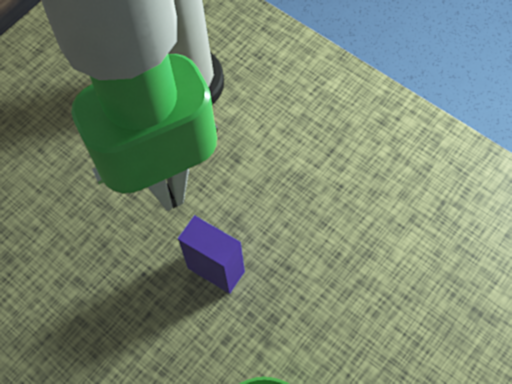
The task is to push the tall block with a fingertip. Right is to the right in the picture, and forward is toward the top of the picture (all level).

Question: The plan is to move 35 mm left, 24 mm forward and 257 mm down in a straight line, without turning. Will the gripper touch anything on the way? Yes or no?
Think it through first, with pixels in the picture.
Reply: Path of the gripper's tip: [171, 200] to [172, 278]
Height above the table: 250 mm to -7 mm
After 246 mm, the body of the gripper hits the tall block at [204, 234].
Answer: Yes
